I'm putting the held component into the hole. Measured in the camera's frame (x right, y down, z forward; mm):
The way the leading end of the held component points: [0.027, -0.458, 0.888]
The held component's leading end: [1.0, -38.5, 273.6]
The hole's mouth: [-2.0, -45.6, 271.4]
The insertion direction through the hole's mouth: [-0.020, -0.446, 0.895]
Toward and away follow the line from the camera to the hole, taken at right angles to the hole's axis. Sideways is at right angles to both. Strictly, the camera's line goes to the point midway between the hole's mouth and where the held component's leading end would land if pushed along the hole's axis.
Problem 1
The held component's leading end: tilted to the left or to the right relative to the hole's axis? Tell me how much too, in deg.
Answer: right, 2.7 deg
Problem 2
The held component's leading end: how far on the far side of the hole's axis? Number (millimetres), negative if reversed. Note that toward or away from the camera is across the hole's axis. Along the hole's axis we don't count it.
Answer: +7.4
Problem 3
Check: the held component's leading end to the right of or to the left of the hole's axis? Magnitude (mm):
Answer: right, 2.5 mm
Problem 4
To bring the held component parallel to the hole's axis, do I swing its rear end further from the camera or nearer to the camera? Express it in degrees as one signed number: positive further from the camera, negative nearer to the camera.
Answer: -0.6
